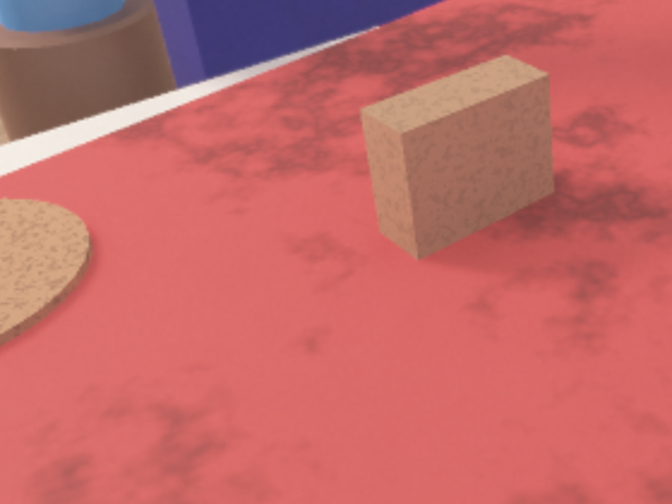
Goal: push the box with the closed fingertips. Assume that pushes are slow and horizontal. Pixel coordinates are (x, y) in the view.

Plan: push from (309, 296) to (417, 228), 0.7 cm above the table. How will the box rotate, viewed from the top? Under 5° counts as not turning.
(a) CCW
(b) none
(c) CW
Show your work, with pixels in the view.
In the view, it goes mostly right.
The center of mass is at (464, 153). Projected to the push's height, it's at (468, 195).
The push's line passes through the center of mass.
Pushing right, through the center of mass, slides it with almost no turn.
Answer: b
